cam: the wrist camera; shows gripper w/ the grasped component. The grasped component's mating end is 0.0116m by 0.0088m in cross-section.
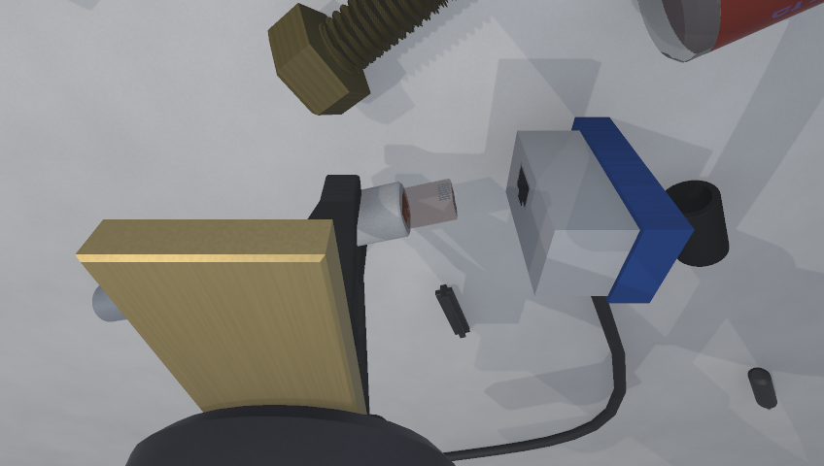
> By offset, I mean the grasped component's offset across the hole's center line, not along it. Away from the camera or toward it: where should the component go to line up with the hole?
Away from it

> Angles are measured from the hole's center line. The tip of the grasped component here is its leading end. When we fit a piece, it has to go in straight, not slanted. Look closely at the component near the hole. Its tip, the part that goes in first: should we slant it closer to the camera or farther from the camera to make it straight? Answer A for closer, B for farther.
B

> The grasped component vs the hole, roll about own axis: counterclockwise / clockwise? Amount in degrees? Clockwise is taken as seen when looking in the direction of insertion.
1.6° clockwise

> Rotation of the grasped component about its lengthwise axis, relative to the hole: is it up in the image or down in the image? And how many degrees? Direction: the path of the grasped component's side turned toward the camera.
1.6° down

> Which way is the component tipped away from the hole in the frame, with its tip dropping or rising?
rising

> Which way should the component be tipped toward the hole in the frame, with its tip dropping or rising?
dropping

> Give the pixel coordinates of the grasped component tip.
[453, 198]

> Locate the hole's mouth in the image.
[522, 186]

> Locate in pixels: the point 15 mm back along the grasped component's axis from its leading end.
[405, 208]

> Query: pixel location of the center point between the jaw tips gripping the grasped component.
[348, 213]

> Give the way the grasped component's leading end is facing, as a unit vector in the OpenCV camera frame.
[0.97, -0.19, -0.18]

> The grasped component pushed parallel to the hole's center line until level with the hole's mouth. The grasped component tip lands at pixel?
[526, 198]
